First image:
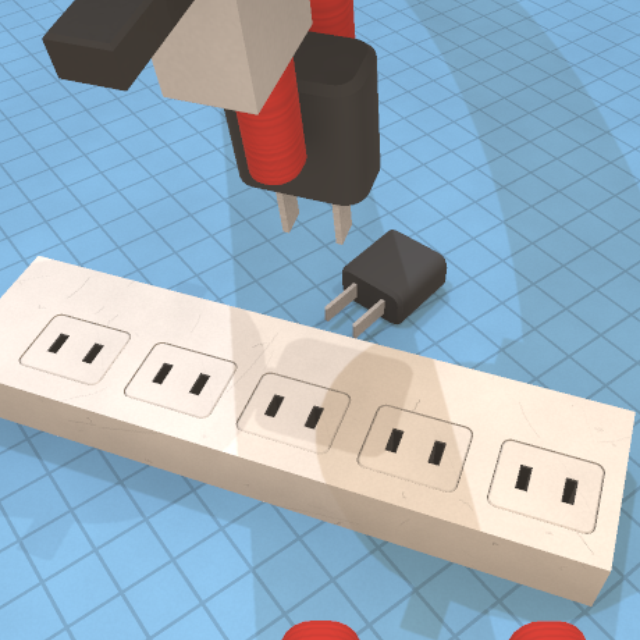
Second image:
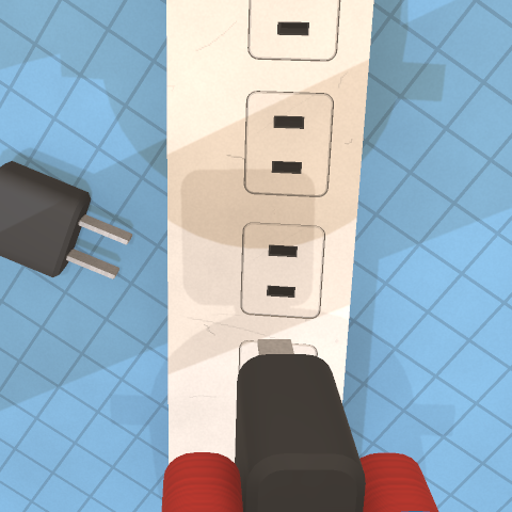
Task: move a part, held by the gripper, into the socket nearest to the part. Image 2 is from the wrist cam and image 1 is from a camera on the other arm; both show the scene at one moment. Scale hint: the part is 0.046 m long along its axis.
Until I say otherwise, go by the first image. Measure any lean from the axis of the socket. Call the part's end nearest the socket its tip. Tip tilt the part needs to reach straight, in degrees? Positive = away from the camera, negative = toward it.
-7°
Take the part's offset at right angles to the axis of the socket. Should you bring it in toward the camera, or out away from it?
Out away from it
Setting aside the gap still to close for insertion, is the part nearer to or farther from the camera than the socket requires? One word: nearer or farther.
nearer
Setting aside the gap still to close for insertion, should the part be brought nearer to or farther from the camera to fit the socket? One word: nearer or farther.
farther
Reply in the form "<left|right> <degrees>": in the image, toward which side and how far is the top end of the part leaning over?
left 4
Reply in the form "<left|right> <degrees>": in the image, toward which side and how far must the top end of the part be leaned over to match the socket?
right 4
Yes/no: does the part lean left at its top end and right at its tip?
yes
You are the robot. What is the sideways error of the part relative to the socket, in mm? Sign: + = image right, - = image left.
+9.1 mm
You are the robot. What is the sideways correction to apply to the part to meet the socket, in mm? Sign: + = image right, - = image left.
-9.1 mm
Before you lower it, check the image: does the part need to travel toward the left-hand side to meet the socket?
Yes
